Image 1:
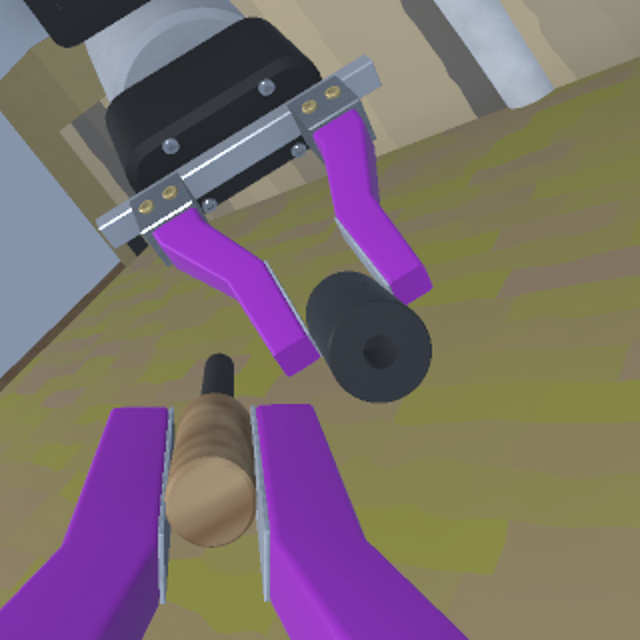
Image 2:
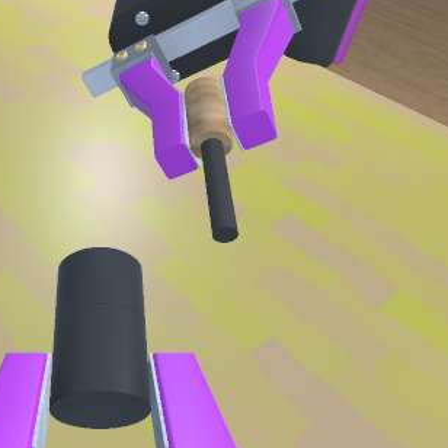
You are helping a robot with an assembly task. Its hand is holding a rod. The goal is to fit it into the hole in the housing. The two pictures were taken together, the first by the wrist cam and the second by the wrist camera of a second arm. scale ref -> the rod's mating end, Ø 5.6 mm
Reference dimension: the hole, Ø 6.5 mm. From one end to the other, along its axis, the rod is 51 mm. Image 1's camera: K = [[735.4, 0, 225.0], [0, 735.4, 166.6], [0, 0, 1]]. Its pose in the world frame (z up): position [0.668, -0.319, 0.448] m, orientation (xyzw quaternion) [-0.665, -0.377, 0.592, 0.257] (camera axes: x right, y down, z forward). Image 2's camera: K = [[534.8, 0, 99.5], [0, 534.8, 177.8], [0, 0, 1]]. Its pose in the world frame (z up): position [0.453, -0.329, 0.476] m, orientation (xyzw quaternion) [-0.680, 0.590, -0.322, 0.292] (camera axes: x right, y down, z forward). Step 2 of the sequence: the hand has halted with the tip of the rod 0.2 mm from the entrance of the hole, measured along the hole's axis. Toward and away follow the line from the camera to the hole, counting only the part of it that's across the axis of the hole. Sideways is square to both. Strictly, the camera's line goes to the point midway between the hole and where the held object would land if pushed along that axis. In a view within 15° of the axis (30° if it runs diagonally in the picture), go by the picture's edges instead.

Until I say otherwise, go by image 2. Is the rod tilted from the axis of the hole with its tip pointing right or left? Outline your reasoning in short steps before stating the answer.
Tip at [225, 235]
50 mm back along its center line: [204, 94]
If it were straight, that would be at [196, 94]
The difference has a component of 7.1 px right
At about 3.58 px/mm, that's 7.1 / 3.58 = 2.0 mm
Its tail end leans asin(2.0 / 50) = 2° that way, so its tip points left
Final answer: Left

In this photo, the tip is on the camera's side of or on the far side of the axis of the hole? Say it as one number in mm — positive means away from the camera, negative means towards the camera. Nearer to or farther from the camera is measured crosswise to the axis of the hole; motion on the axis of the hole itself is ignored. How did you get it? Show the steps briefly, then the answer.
Image 2: tip at [225, 235], hole at [100, 271]
Image 1: tip at [219, 368], hole at [380, 351]
Let g be the gap along the axis, d the offset away from image 2's camera, and s the offset to the right in image 2
s ≈ 29.1 mm
In image 2 it looks 7.7 mm out along the axis: 0.83 g - 0.55 d + 0.08 s = 7.7
In image 1 it looks -16.4 mm out along the axis: 0.34 g + 0.9 d - 0.26 s = -16.4
Solving: g = 0.0 mm, d = -9.8 mm
Final answer: -9.8
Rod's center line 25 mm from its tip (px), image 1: [216, 419]
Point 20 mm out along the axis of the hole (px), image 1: [409, 385]
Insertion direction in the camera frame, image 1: [-0.02, -0.02, 1.00]
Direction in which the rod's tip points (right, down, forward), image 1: [0.01, -0.04, 1.00]
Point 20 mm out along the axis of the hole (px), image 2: [100, 206]
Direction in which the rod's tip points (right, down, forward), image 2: [-0.04, 0.72, -0.69]
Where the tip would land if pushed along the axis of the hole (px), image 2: [225, 235]
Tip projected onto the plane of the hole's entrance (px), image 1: [219, 367]
